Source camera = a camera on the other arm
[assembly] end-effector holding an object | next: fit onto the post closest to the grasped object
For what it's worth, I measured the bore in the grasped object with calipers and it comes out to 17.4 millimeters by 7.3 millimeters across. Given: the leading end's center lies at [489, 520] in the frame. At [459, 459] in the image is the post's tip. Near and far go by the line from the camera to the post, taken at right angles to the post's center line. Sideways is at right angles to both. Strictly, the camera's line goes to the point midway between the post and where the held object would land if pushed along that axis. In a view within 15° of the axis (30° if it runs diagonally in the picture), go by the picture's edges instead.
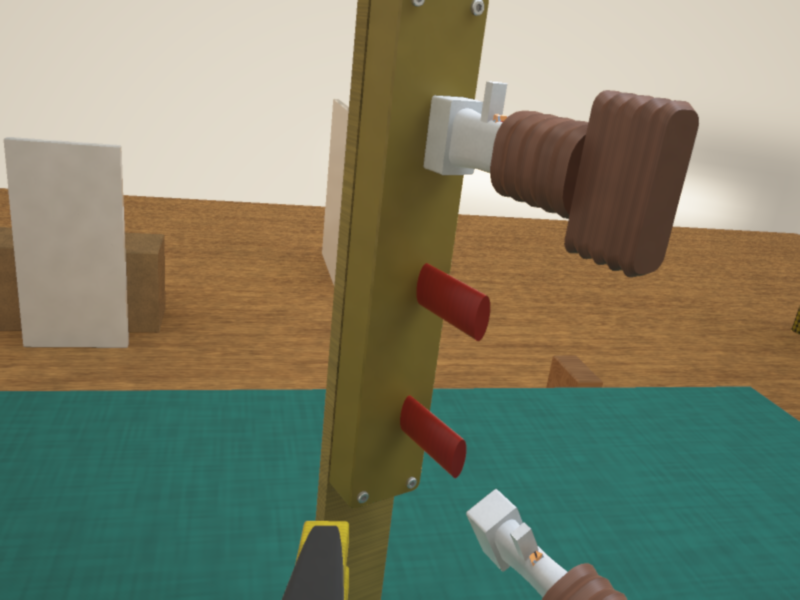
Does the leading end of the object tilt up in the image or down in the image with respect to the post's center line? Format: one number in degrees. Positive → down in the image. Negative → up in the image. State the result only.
-1.7
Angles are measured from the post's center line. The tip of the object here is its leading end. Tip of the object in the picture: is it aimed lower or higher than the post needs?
higher
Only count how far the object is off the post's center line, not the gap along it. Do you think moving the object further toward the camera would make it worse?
No
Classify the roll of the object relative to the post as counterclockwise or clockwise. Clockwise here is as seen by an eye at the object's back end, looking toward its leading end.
counterclockwise
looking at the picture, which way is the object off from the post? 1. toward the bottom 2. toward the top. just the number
1
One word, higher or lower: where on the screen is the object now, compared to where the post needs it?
lower
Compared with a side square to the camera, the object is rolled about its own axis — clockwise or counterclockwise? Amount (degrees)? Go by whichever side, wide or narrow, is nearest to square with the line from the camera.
clockwise, 13.3 degrees
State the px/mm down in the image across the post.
2.9
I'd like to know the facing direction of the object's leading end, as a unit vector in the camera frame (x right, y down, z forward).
[-0.50, -0.37, 0.78]
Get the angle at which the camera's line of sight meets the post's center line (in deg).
51.8 degrees
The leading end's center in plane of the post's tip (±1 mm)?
no
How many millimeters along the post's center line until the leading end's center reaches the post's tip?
17.6 mm
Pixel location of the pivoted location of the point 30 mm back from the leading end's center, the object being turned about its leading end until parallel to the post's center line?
[551, 578]
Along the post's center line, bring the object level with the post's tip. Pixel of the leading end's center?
[458, 491]
